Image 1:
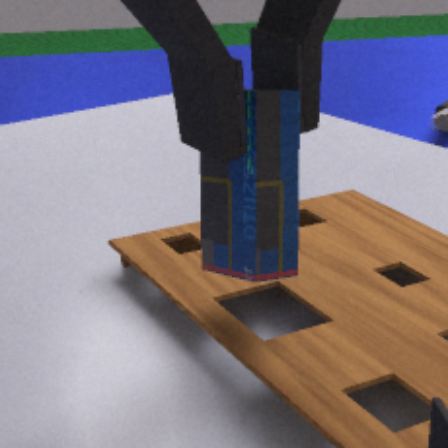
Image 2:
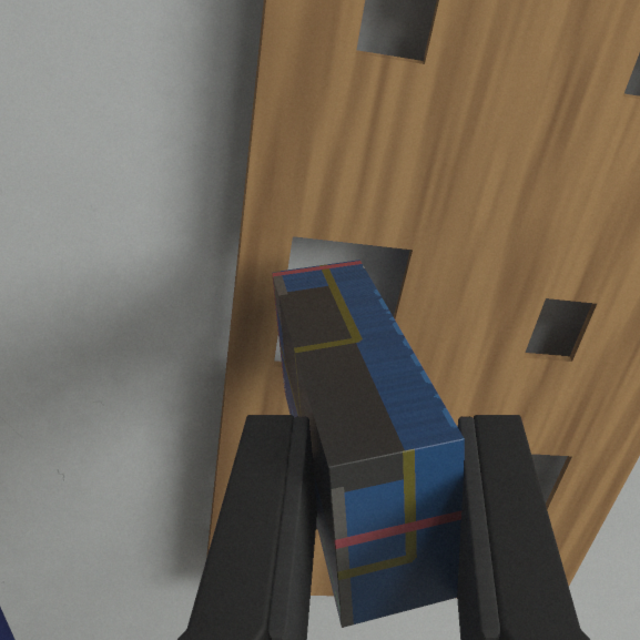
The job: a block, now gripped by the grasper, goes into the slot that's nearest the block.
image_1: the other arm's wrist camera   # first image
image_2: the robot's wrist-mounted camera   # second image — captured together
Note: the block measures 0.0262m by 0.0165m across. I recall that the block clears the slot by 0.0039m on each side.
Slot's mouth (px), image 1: [271, 308]
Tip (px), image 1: [249, 272]
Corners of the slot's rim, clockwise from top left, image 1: [211, 297], [278, 281], [334, 320], [263, 340]
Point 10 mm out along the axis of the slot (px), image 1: [270, 279]
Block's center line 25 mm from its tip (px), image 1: [249, 190]
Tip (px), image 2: [321, 327]
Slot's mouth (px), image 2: [340, 310]
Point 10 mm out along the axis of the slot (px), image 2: [342, 341]
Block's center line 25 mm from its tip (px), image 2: [349, 401]
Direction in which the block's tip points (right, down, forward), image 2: [-0.26, -0.37, 0.89]
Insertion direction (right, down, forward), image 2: [-0.10, -0.53, 0.84]
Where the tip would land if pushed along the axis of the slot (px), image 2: [319, 291]
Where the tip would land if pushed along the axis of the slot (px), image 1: [250, 307]
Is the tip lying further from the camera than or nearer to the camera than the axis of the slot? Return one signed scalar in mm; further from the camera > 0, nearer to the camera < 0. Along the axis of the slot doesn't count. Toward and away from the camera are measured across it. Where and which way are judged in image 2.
-5.4
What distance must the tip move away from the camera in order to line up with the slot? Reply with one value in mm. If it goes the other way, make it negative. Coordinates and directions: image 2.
5.4
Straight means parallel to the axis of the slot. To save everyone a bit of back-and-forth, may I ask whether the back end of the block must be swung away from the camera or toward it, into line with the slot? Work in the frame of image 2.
Away
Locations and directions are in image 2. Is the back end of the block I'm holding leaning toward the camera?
Yes.
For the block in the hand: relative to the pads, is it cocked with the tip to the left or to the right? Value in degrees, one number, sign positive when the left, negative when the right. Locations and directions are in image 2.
15.1
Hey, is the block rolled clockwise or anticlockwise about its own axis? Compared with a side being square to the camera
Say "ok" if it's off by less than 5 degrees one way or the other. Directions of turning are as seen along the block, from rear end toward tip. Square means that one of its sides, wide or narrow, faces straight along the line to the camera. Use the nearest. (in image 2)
Clockwise
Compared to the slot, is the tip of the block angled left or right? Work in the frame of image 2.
Left.
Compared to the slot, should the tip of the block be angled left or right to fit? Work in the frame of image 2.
Right.
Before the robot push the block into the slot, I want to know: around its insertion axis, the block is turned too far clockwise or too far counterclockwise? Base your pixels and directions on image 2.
Too far counterclockwise
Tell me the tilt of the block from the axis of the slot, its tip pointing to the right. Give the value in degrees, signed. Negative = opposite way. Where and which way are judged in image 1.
-1.6
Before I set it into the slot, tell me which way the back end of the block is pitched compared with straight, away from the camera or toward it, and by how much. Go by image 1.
Away from the camera by 13.2°
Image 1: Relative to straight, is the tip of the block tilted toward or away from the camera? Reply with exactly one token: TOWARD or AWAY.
TOWARD
